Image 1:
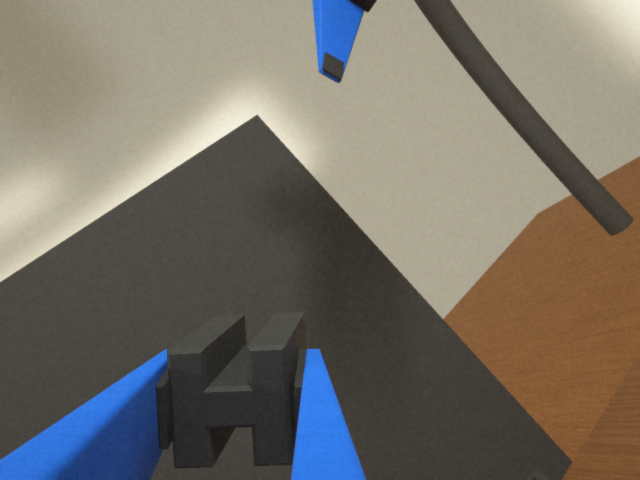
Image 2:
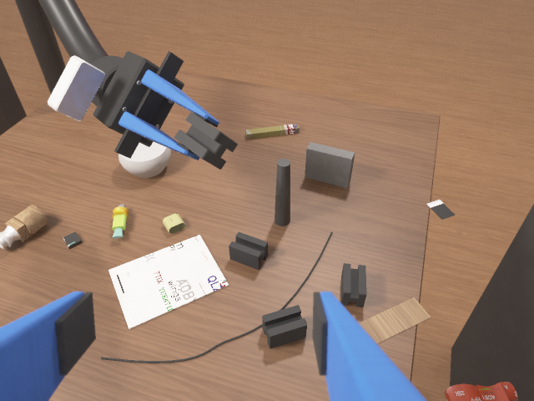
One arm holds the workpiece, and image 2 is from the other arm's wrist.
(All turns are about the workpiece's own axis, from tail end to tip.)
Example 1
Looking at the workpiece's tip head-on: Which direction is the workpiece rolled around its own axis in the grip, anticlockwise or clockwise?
Clockwise
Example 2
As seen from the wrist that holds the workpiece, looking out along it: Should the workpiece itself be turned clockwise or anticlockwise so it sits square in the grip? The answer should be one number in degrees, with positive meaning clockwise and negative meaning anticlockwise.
3
